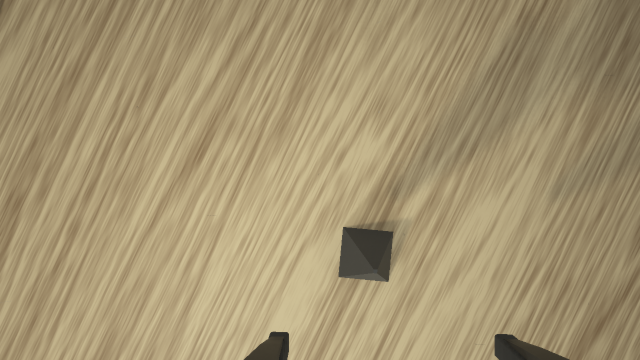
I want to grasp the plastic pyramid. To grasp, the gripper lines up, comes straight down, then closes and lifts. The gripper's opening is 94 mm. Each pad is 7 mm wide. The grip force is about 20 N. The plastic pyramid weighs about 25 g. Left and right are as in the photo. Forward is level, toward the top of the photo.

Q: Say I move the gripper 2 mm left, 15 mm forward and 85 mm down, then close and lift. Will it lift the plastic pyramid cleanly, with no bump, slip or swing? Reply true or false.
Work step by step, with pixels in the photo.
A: Open fingertips: [298, 264] and [430, 265]
Their height above the table: 26 mm
Way in: clear.
The fingers overlap it by 24 mm from their tips.
Width at the pads: 20 mm
Once gripped, the pads press on it about 20° from head-on.
Weight: about 25 g
Center of mass: [367, 258], 2 mm horizontally from the middle of where it's gripped
The pads can hold that.
Answer: true

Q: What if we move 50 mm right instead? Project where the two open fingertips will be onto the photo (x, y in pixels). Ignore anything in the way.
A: [396, 343] and [602, 345]

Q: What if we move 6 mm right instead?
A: [302, 342] and [507, 345]
